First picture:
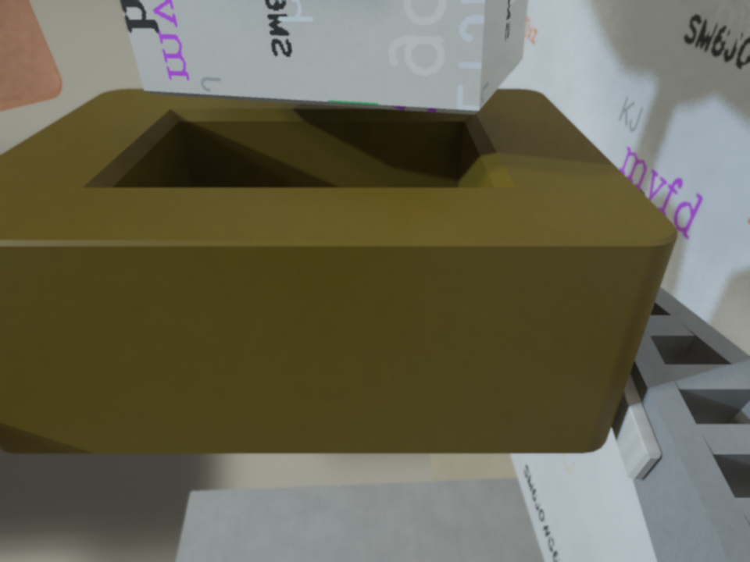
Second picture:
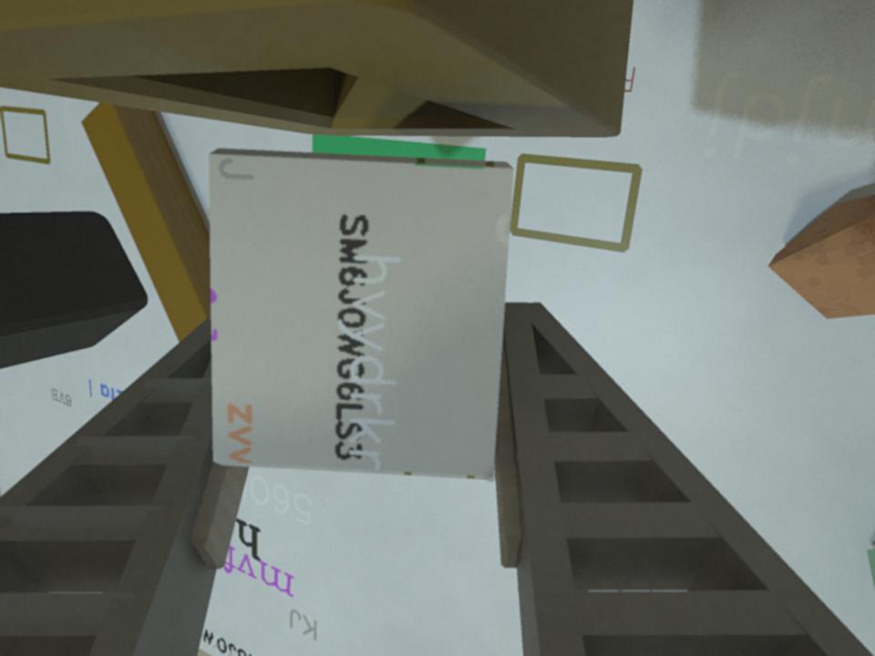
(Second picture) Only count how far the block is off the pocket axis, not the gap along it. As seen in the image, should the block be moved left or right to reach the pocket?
Left
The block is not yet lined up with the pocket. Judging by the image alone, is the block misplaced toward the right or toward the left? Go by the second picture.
Toward the right
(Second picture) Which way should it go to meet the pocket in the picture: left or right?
Left
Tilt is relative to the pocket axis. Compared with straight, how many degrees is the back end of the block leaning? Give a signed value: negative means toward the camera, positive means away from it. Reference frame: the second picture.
-3°
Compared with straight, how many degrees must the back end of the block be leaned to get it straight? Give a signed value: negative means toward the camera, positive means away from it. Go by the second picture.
+3°
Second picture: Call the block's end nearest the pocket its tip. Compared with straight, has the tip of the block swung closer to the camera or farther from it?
farther
